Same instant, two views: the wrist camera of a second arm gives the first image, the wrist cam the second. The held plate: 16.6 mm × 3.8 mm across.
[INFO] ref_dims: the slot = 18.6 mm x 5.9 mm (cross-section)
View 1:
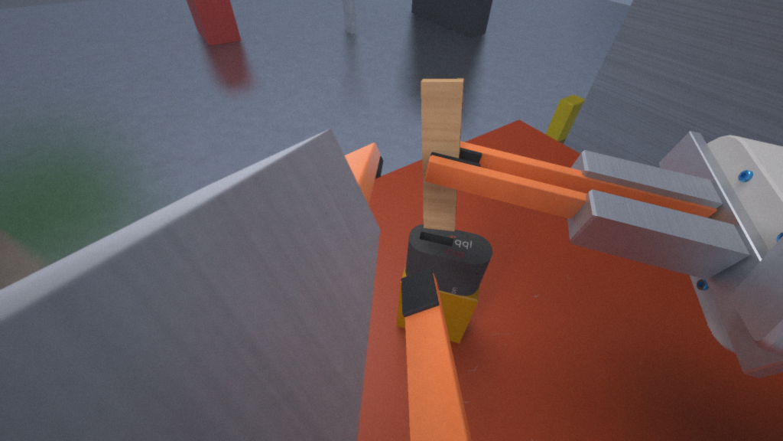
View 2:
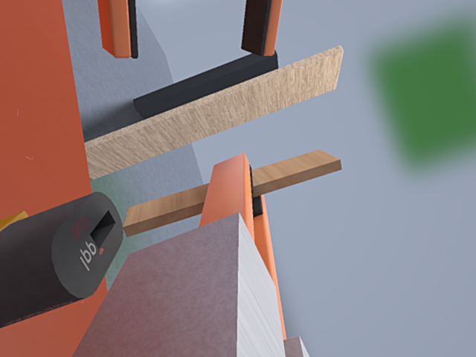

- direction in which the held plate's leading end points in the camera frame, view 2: [-0.95, 0.29, -0.11]
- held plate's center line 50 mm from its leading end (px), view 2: (264, 179)
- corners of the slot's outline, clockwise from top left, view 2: (108, 209), (115, 222), (98, 249), (89, 234)
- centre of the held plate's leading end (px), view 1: (439, 227)
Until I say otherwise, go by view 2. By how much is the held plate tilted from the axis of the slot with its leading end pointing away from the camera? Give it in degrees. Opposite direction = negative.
-10
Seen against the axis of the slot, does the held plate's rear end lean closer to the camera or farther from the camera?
farther
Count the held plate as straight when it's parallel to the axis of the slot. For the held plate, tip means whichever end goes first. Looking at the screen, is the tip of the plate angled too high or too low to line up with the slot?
Too high
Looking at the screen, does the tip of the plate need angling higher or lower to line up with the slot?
Lower
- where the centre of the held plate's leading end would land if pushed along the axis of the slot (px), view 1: (437, 238)
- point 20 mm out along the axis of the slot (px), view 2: (157, 208)
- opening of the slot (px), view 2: (103, 228)
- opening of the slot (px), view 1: (436, 238)
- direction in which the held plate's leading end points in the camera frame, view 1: [0.08, 0.78, 0.62]
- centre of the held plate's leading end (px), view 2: (127, 221)
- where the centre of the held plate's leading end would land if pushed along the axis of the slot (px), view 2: (104, 229)
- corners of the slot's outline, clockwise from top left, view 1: (421, 231), (453, 238), (452, 246), (419, 238)
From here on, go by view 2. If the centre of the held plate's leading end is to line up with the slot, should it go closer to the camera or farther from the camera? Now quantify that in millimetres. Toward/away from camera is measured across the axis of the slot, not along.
farther, 0.1 mm
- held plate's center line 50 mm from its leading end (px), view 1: (441, 141)
